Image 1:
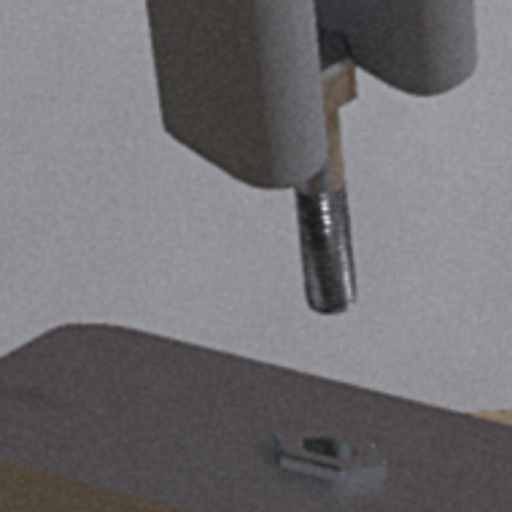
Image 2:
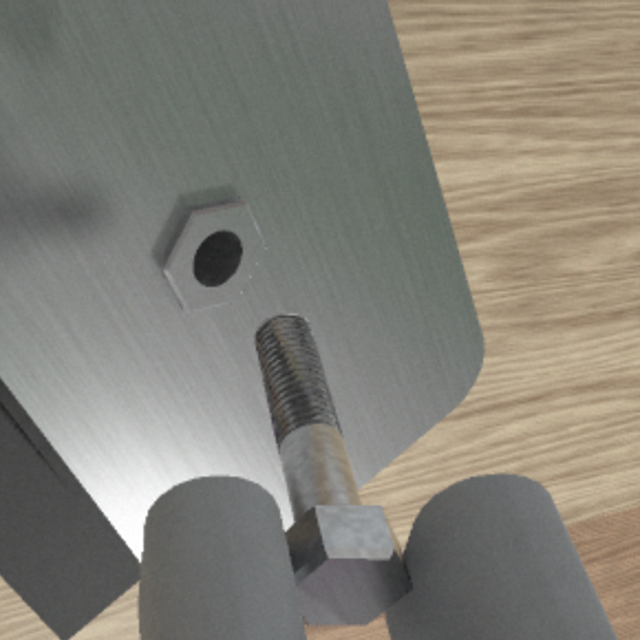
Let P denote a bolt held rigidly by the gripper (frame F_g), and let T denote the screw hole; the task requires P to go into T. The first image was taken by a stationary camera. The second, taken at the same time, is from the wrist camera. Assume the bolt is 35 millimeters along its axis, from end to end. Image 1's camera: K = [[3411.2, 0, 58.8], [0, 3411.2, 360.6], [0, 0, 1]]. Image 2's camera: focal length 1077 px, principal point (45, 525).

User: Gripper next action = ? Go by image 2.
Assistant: Tilt the bolt's back end 23° toward the top of the picture and 16° away from the viewer, pivoting on its tip. Move the bolt 3 mm toward the top of the picture and 3 mm away from the viewer. Then push it straight in.
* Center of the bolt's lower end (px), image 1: (331, 299)
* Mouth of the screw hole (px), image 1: (328, 447)
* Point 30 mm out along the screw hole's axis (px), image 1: (371, 198)
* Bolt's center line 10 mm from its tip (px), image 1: (324, 231)
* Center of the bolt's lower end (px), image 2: (282, 334)
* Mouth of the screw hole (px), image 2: (217, 259)
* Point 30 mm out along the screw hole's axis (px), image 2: (392, 365)
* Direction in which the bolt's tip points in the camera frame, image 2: [0.00, -0.71, 0.70]
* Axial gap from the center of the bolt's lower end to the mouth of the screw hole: 18 mm
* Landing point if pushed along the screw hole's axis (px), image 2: (186, 272)
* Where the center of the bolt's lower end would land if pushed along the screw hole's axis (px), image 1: (305, 452)
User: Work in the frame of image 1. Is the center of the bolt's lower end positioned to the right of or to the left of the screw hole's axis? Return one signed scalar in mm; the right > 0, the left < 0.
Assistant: -3
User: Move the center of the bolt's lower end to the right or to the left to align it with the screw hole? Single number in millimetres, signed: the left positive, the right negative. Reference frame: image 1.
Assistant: -3
